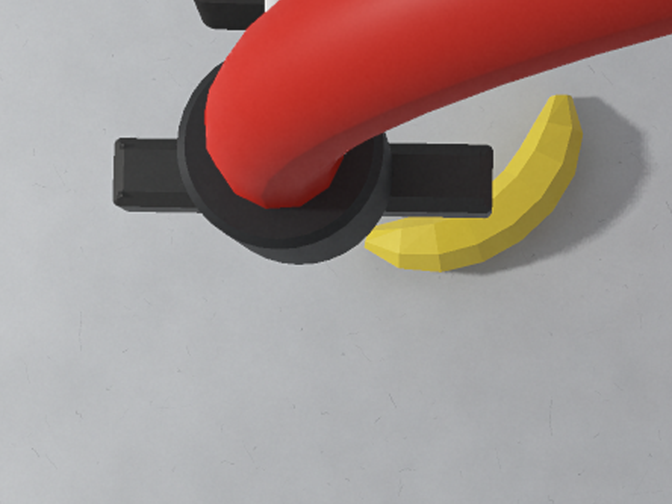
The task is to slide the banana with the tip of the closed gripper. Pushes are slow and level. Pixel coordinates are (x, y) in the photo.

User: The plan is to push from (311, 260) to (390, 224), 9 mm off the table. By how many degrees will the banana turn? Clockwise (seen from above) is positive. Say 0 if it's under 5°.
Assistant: 0
